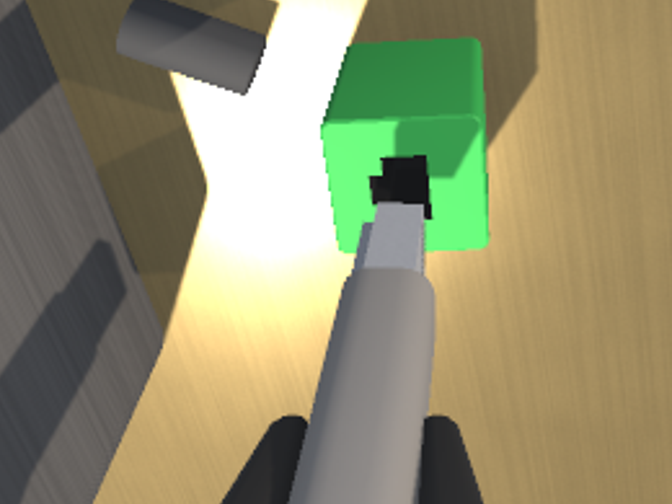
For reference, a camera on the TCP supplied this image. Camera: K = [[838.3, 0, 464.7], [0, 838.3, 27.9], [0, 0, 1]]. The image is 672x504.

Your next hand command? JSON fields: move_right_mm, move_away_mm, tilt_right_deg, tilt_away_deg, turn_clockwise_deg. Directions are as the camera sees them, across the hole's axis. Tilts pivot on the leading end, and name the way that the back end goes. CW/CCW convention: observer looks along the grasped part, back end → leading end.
{"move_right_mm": -0.2, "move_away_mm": 0.1, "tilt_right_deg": 1, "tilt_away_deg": 0, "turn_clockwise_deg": -3}
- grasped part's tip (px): (402, 235)
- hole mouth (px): (406, 188)
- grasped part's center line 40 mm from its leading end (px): (360, 486)
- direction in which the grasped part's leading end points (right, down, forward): [0.04, -0.41, 0.91]
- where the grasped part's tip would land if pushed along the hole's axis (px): (408, 188)
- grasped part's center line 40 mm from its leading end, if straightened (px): (370, 486)
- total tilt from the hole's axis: 1.5°
